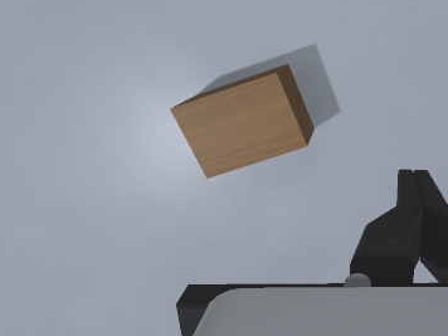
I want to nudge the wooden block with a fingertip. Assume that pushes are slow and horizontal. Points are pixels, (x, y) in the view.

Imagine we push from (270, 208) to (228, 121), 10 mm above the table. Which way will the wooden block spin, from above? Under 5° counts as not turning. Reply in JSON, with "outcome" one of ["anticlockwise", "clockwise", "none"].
{"outcome": "clockwise"}
